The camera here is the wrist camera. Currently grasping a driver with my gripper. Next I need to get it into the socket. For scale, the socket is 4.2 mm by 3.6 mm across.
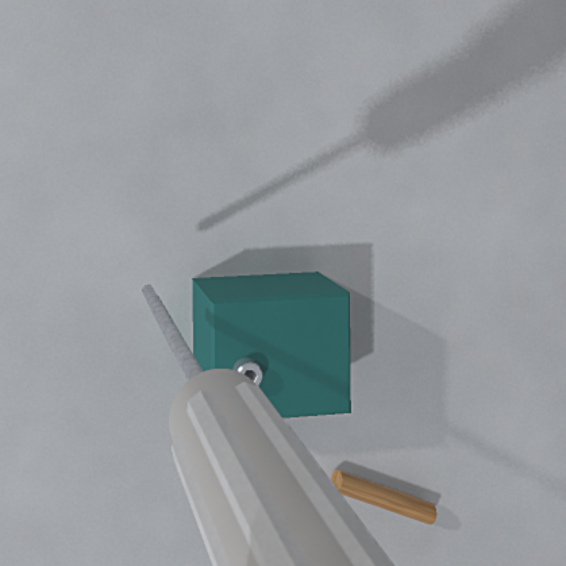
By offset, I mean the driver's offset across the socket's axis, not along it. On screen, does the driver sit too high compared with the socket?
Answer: Yes
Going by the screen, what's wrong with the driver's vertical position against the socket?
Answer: It's high
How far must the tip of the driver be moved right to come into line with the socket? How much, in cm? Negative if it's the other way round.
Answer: 3.1
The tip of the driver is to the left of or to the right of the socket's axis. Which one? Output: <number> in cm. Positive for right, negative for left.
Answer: -3.1
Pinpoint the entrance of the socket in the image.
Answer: (250, 376)
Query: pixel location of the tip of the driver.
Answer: (147, 289)
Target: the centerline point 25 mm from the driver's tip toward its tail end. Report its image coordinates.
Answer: (164, 320)
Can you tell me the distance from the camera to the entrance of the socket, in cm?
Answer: 21.3 cm
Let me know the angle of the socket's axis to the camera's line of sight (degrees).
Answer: 30
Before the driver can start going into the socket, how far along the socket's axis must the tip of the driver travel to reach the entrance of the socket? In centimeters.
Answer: 0.0 cm
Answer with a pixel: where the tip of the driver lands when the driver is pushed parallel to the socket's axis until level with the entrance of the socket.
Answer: (147, 289)
